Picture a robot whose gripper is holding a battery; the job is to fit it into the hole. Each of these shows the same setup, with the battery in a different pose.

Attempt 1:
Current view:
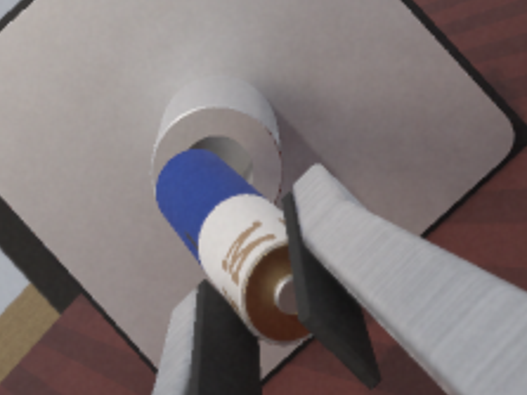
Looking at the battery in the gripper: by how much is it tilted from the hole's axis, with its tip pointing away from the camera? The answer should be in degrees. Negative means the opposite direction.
+4
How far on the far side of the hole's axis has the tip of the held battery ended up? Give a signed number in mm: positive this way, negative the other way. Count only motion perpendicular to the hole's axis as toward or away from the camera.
-4.1
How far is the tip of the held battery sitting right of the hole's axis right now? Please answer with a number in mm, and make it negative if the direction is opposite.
-4.3
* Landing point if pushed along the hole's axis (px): [197, 150]
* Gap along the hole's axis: 23.2 mm

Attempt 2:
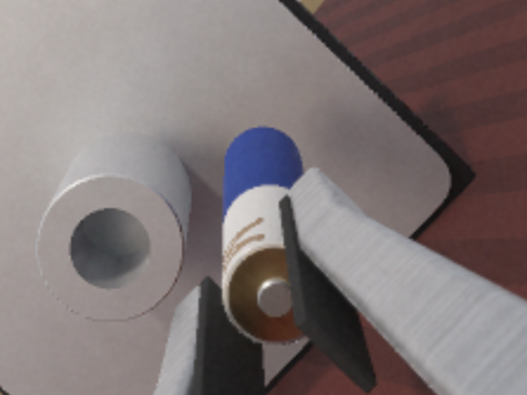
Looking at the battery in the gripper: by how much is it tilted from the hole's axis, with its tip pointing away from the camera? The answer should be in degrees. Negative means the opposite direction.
-2
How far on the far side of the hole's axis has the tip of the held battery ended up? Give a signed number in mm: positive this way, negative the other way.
-19.4
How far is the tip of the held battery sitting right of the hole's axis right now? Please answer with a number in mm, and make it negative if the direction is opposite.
+25.7
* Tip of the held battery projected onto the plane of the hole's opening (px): [262, 163]
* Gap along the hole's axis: 0.4 mm

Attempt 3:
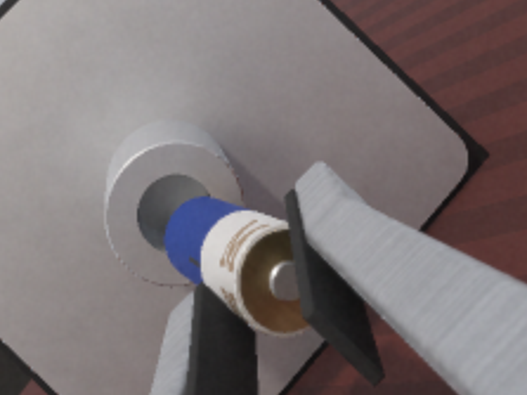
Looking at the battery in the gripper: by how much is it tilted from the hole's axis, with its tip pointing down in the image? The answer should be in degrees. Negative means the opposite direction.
+8
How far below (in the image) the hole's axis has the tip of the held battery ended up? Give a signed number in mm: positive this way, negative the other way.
+1.3
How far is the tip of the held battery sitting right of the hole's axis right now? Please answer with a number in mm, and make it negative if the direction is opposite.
+4.2
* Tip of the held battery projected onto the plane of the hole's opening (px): [197, 219]
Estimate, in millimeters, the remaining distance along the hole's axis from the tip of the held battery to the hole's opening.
Hard to tell from nearly end-on: roughly 0 to 18 mm. A side view would help.

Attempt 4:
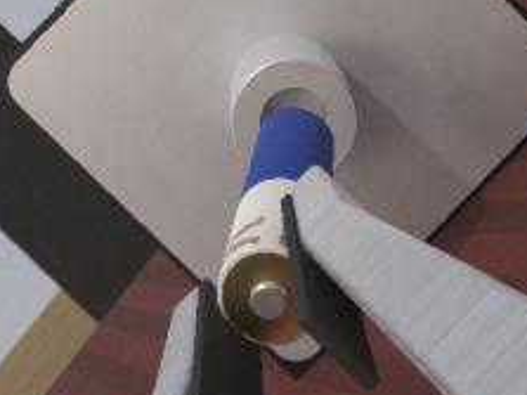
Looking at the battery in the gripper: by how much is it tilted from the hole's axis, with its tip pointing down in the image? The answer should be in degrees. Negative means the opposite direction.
-7
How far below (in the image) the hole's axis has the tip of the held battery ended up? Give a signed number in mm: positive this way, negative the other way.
-4.1
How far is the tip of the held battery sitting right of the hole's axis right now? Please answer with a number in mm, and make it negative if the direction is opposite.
-1.8
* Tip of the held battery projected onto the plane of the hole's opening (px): [286, 103]
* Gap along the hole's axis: 30.5 mm

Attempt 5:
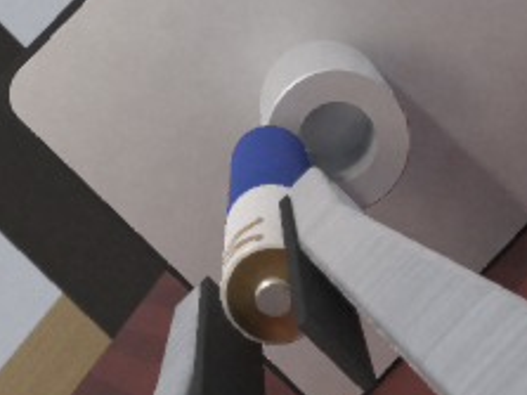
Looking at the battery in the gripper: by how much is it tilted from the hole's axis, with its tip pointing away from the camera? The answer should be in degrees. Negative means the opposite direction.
-2
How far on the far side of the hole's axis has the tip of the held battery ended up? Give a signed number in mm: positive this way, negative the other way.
+0.1
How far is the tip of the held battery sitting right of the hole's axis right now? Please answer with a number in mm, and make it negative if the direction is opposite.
-13.1
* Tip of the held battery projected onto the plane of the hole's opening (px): [269, 158]
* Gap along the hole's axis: 2.5 mm

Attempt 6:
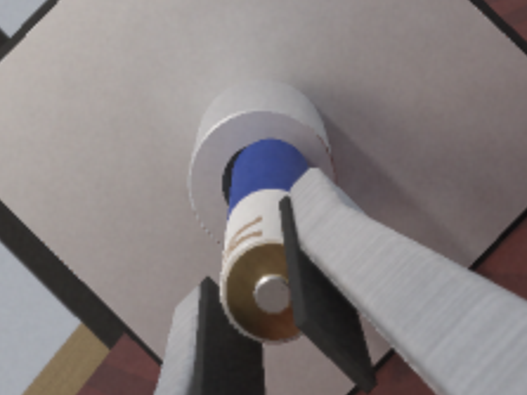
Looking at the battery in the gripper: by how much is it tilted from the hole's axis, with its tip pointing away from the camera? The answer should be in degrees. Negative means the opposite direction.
0
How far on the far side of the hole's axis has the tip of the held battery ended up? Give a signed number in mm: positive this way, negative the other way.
-1.2
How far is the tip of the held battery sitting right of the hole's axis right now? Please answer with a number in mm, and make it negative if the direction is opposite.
+1.6
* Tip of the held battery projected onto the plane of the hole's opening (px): [271, 176]
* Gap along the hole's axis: 0.2 mm

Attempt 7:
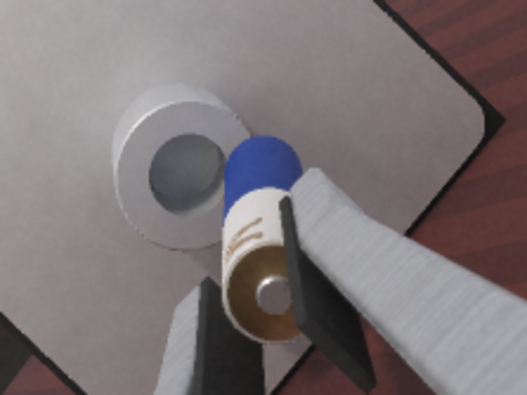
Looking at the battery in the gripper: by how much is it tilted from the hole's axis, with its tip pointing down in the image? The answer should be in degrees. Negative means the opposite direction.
-7
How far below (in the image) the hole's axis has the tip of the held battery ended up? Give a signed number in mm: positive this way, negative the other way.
-0.5
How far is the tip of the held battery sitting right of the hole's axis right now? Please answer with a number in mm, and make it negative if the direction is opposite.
+13.4
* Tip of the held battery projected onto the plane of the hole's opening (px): [260, 170]
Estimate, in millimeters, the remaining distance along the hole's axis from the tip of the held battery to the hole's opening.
Hard to tell from nearly end-on: roughly 0 to 8 mm. A side view would help.

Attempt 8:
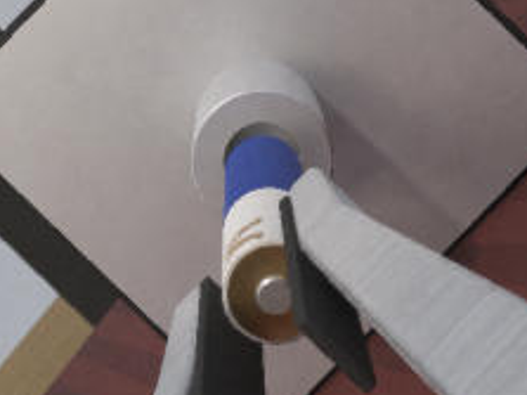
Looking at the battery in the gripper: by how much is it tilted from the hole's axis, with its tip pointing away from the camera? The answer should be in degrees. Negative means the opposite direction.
0
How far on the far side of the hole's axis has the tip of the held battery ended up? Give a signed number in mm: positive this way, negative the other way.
0.0
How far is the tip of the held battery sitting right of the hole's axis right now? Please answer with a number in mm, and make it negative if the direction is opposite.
0.0
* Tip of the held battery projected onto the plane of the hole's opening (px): [262, 161]
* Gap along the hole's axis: 7.5 mm
